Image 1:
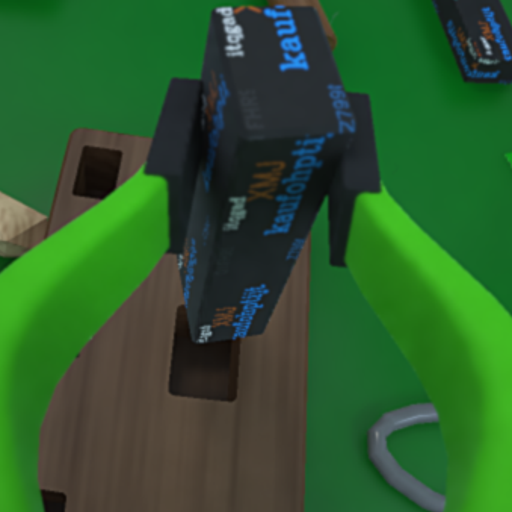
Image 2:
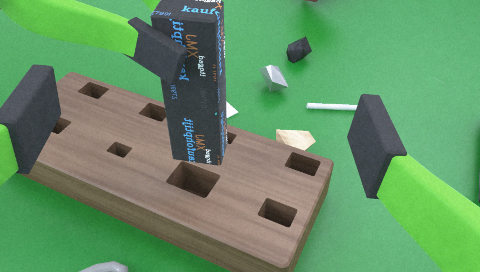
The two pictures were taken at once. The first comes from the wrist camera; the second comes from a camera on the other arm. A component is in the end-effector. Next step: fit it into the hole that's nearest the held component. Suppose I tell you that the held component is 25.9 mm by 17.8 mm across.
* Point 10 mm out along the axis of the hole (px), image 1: (209, 340)
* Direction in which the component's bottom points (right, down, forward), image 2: [0.00, 0.72, 0.69]

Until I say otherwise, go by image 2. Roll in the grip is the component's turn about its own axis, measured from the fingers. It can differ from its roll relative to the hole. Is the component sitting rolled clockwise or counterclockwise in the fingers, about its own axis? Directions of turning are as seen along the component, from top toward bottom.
Counterclockwise
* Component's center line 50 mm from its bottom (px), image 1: (248, 181)
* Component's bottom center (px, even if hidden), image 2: (200, 151)
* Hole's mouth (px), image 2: (193, 178)
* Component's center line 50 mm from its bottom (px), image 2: (193, 74)

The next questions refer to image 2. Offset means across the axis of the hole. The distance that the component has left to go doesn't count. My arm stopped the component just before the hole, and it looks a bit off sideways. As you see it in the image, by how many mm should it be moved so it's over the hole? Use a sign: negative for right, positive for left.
+5.5 mm

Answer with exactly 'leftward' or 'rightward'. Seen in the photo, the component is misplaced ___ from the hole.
rightward
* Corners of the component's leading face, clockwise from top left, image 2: (182, 137), (225, 143), (219, 165), (174, 159)

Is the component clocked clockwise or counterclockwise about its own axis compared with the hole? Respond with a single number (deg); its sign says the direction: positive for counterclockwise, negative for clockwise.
+15.7
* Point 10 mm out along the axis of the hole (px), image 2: (191, 167)
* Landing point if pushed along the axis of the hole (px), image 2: (203, 183)
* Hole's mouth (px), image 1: (206, 352)
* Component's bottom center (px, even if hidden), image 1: (218, 291)

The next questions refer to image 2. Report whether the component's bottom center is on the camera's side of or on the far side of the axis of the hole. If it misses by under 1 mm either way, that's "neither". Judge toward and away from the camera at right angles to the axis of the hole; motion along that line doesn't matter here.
Camera's side
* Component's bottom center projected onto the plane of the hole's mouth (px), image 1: (208, 329)

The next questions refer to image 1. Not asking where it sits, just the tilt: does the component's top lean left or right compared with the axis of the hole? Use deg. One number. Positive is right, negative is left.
0.0
